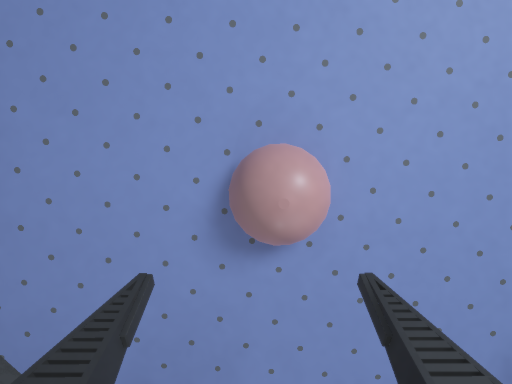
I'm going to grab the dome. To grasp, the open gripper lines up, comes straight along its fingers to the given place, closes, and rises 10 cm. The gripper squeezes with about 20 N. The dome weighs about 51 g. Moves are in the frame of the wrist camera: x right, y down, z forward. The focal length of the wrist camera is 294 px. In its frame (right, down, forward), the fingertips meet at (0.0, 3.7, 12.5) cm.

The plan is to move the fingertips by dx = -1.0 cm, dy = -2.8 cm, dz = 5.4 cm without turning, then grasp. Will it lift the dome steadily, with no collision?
No.
